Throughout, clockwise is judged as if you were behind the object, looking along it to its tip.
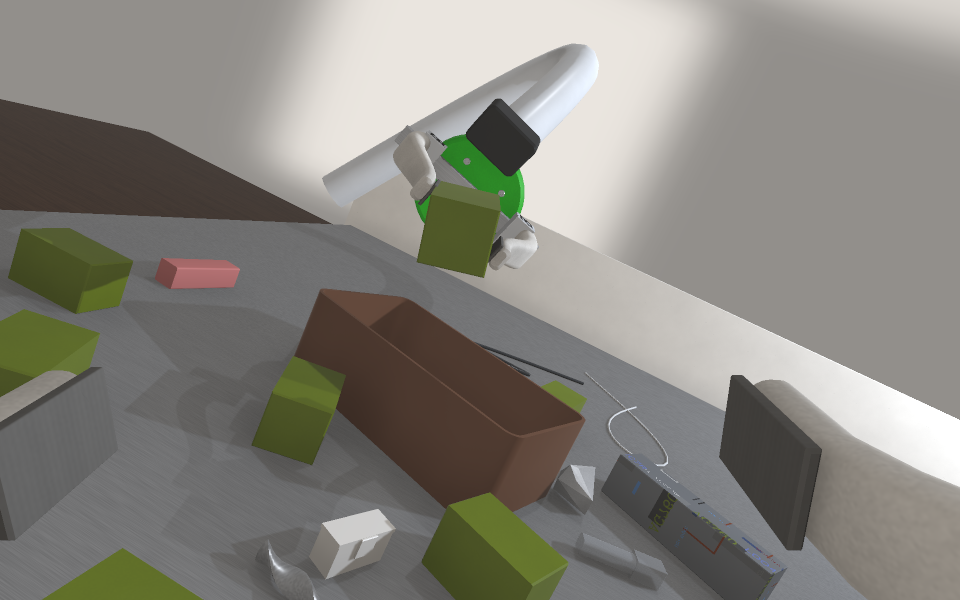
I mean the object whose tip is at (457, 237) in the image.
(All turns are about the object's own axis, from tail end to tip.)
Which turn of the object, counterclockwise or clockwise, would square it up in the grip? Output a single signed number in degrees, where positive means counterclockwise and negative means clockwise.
29
